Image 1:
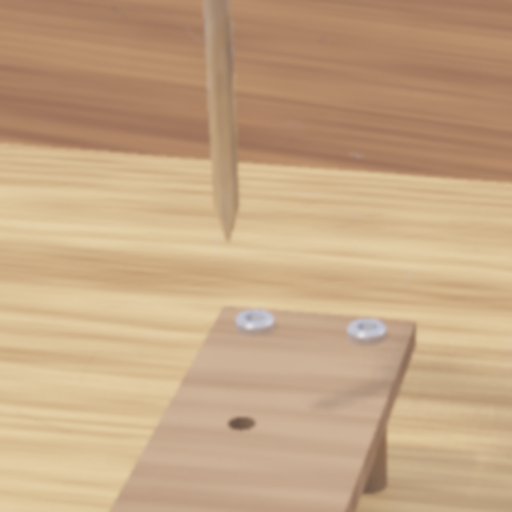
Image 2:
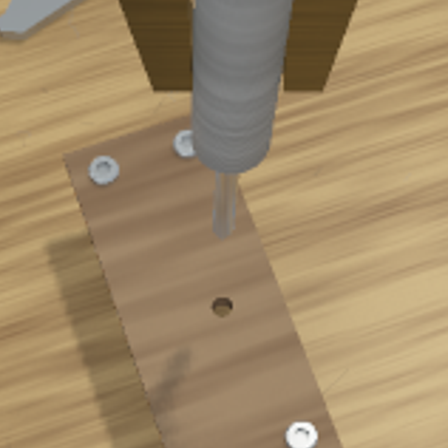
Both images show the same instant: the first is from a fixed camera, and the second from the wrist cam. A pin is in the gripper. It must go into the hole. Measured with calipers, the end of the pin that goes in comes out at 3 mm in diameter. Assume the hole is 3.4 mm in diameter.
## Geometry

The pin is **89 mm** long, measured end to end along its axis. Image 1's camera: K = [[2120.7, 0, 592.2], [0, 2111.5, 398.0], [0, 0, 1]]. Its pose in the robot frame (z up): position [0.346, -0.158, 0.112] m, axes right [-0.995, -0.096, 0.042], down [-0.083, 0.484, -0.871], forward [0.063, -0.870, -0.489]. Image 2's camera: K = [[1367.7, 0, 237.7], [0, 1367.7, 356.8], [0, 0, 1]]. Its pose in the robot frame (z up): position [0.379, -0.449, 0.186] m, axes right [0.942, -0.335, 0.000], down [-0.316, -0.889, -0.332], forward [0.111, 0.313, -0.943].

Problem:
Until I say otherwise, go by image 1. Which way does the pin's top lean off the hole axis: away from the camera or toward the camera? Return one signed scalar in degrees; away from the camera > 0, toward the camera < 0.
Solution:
4

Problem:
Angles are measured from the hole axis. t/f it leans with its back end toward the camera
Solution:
false
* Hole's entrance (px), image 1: (241, 423)
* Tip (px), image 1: (228, 241)
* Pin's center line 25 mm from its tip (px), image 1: (218, 26)
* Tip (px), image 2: (221, 239)
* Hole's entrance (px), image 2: (222, 307)
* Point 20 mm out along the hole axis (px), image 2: (220, 256)
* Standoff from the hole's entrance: 24.3 mm
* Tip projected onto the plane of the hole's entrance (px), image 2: (223, 302)
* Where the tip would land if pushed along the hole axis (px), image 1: (236, 426)

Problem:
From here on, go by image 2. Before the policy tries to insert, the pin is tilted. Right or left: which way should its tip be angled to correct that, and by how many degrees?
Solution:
Right, 2 degrees
